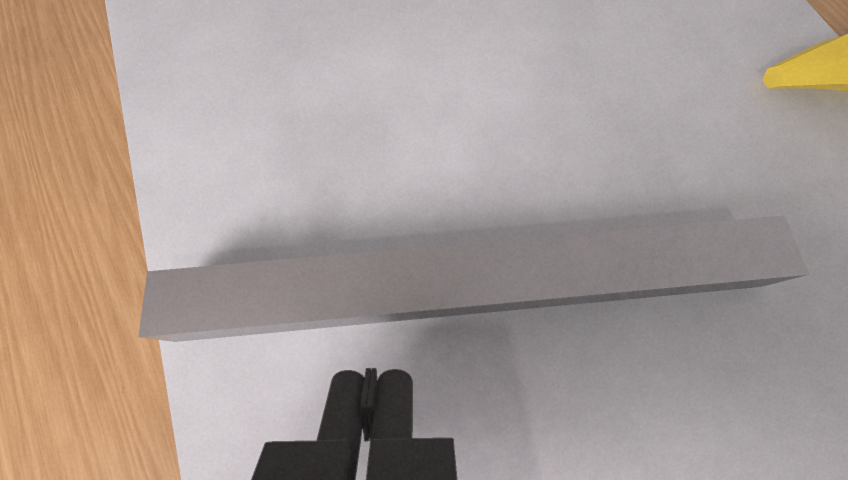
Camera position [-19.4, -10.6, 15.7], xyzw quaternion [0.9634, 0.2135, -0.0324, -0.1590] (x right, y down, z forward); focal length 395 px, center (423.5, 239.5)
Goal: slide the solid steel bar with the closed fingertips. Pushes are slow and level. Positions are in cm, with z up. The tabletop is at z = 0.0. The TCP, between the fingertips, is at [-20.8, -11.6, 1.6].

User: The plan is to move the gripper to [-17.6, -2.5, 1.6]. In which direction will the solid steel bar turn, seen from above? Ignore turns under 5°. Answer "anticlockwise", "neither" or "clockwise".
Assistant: neither
